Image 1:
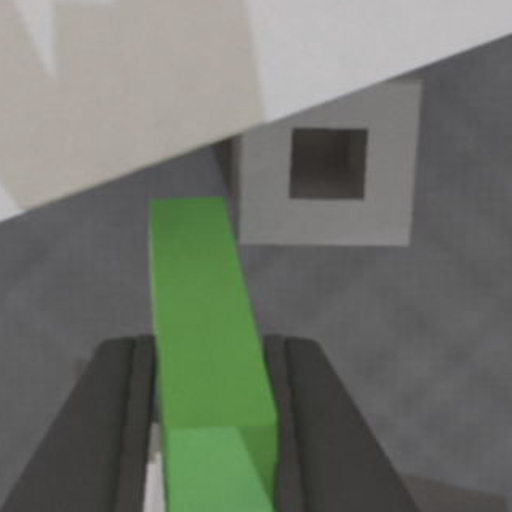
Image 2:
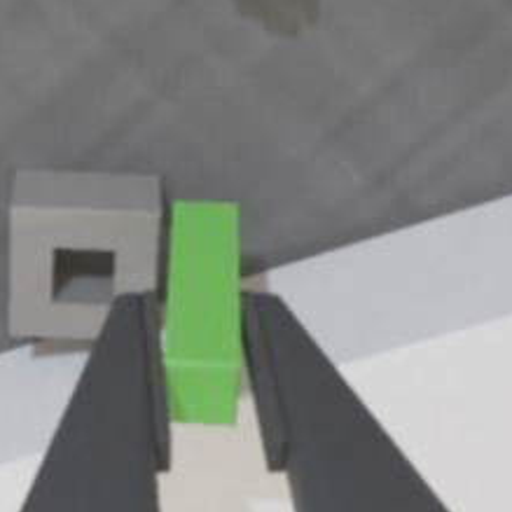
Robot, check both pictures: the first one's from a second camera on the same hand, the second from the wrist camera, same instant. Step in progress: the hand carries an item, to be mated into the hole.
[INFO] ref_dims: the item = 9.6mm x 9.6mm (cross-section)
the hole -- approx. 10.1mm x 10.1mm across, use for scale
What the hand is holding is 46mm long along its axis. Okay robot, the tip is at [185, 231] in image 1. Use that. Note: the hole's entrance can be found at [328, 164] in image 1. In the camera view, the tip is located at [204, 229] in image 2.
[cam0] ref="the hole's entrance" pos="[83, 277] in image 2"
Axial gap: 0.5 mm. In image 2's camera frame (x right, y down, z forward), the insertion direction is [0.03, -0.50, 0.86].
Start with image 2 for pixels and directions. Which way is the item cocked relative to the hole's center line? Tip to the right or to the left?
Right
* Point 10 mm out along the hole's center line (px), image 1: [340, 196]
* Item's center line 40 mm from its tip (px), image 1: [214, 425]
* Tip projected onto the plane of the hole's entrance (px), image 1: [185, 229]
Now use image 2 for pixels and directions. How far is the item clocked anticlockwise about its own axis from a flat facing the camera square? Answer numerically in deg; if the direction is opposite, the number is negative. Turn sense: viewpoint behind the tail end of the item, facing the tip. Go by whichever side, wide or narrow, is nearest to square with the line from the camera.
-1
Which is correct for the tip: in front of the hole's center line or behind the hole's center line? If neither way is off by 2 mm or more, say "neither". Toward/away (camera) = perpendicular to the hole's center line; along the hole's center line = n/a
In front
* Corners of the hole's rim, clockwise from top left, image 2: [52, 247], [116, 250], [113, 305], [51, 303]
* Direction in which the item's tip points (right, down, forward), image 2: [0.09, -0.52, 0.85]
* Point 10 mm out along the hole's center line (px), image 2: [81, 307]
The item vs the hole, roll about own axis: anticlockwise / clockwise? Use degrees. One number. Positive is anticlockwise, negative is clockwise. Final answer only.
+2
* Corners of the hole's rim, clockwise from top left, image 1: [291, 127], [368, 128], [364, 200], [288, 199]
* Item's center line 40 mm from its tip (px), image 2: [200, 368]
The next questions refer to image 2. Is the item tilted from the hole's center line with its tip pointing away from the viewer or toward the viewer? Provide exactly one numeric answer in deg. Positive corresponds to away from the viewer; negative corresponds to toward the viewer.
-1
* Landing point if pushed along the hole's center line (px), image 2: [204, 228]
